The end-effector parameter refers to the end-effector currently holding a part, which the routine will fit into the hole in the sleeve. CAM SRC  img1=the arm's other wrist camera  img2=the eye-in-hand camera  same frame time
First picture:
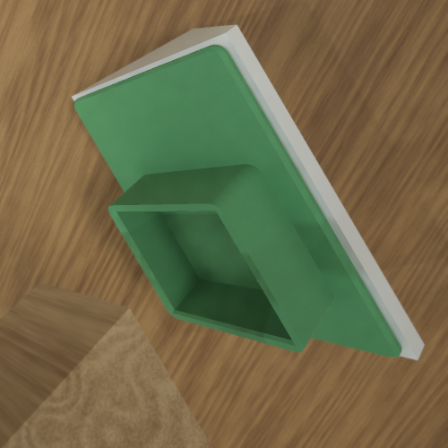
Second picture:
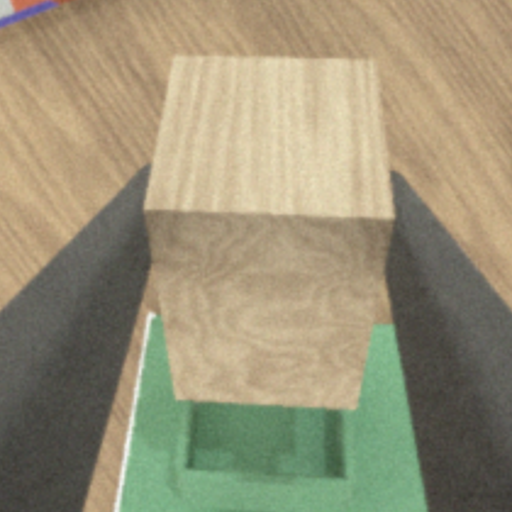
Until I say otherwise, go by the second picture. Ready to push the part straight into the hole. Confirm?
Yes. It's lined up and straight, so slide it straight in.
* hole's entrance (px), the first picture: (191, 269)
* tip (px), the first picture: (115, 356)
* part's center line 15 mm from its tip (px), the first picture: (73, 405)
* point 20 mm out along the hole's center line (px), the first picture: (147, 319)
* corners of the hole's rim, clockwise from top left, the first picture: (114, 212), (214, 213), (290, 342), (173, 311)
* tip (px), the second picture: (268, 325)
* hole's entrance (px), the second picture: (267, 396)
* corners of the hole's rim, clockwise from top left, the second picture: (201, 328), (338, 335), (343, 476), (186, 466)
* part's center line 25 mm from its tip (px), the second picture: (269, 253)
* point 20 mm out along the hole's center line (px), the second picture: (267, 354)
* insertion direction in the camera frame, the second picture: [0.03, 0.71, 0.70]
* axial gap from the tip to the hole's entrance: 32.5 mm
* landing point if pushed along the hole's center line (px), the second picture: (266, 396)
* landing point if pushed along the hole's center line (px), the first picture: (191, 269)
